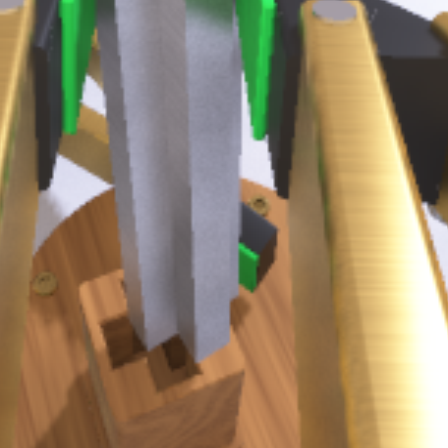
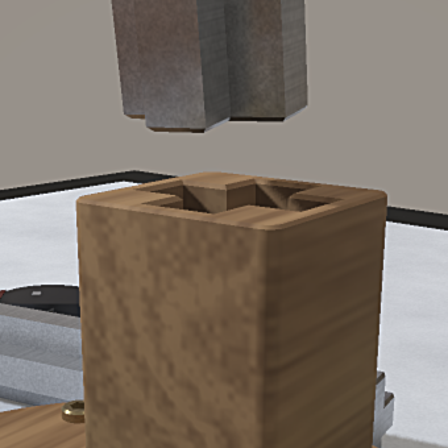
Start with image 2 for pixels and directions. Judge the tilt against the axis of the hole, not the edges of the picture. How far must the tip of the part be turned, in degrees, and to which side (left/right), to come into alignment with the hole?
4.3 degrees, left
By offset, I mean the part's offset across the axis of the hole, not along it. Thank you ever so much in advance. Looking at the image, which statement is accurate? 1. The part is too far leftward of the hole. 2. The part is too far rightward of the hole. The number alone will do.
1
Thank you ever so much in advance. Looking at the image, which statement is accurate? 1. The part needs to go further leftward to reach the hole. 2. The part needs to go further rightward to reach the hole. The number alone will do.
2
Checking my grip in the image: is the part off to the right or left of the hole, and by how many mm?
Left, 2.6 mm
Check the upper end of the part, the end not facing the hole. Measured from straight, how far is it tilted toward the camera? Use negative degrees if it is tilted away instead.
5.4°
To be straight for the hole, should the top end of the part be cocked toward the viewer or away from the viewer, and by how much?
Away from the viewer, 5.4°
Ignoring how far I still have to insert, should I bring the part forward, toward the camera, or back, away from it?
I should bring it forward.
